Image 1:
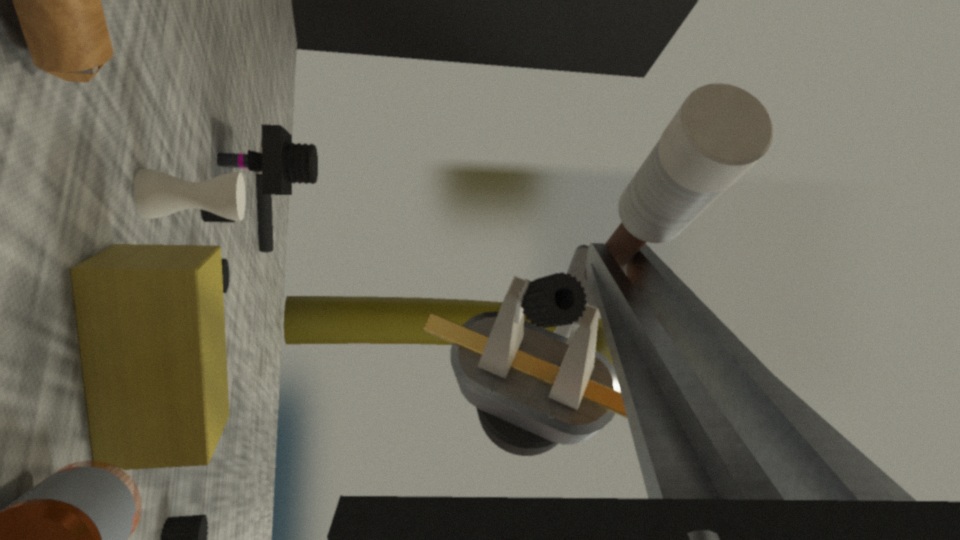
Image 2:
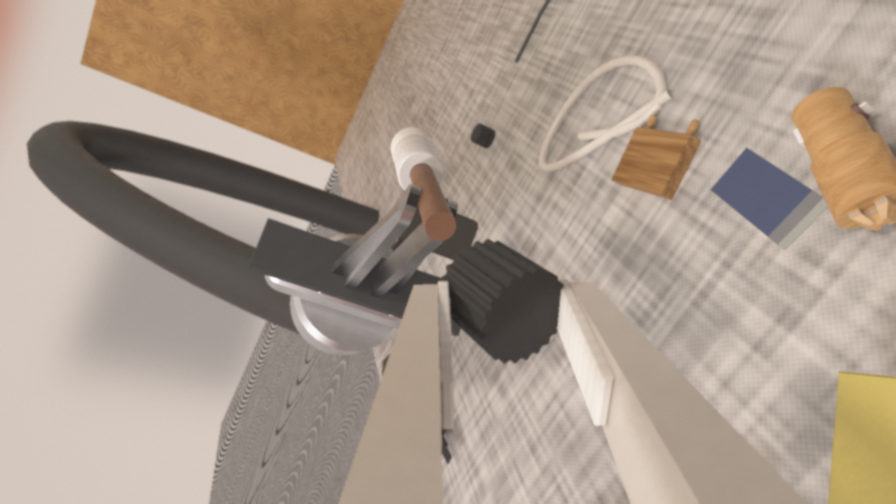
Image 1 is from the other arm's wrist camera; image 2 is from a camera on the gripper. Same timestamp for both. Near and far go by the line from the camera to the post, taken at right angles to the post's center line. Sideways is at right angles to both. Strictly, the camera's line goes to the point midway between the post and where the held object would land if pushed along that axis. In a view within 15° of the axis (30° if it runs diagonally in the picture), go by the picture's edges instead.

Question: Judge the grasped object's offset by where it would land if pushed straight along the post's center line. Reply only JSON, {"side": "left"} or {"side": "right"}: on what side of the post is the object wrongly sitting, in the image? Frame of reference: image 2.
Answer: {"side": "right"}
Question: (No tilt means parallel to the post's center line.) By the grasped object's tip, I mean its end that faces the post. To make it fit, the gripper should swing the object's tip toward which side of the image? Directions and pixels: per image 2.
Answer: Right
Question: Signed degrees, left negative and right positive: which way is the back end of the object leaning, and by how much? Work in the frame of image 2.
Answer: +20°
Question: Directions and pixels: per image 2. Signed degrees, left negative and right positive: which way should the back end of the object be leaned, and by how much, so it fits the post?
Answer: -20°
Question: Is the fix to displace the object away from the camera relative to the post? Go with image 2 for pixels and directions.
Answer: No
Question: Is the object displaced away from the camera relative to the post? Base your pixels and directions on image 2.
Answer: Yes
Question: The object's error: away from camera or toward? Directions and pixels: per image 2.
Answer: Away from the camera.
